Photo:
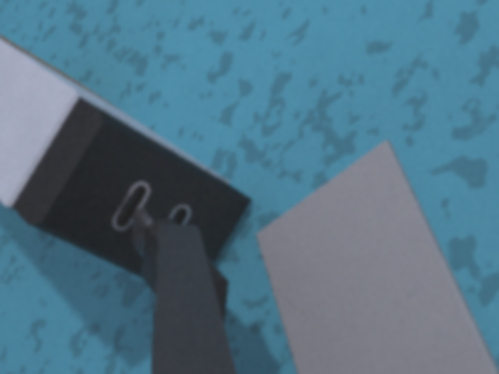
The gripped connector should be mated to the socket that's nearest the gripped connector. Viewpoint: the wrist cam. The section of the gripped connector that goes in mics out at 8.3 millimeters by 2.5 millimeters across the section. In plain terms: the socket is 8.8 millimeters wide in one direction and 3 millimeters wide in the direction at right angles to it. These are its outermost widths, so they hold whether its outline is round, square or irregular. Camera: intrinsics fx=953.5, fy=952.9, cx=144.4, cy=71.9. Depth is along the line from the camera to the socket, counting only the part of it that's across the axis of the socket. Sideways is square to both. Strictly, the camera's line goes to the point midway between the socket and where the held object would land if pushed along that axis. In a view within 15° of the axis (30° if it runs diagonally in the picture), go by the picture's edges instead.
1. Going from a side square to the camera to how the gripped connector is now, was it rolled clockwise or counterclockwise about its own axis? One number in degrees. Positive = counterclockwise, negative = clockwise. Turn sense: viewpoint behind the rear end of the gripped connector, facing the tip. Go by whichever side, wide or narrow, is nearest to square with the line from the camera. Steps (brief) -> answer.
Across its tip, its midline runs from (131, 228) to (144, 224)
Square to the camera, that would run from (132, 230) to (143, 221)
So it's rolled about 33° clockwise
Answer: -33

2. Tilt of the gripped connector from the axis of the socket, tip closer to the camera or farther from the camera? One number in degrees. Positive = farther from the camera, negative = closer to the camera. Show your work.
Tip at (138, 226)
10 mm back along its center line: (165, 258)
If it were straight, that would be at (165, 249)
The difference has a component of 6.3 px farther from the camera
At about 4.46 px/mm, that's 6.3 / 4.46 = 1.4 mm
Its rear end leans asin(1.4 / 10) = 8° that way, so its tip points closer to the camera
Answer: -8

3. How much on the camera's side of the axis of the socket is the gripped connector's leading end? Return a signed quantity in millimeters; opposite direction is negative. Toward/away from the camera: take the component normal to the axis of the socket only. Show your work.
Tip at (138, 226), socket at (131, 206)
Gap along the axis ≈ 2.5 mm
Pushed straight in, it lands at (131, 220)
Its miss has a component of 9.5 px farther from the camera
Scale that way ≈ 4.37 px/mm
Offset = 9.5 / 4.37 = 2.2 mm
Answer: -2.2

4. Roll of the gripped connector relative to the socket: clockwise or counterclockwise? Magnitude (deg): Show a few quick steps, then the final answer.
Across its tip, its midline runs from (131, 228) to (144, 224)
Matched to the socket, that would run from (133, 224) to (142, 228)
So it's rolled about 40° counterclockwise
Answer: Counterclockwise, 40°

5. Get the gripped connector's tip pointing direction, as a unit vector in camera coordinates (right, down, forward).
[-0.48, -0.43, 0.76]
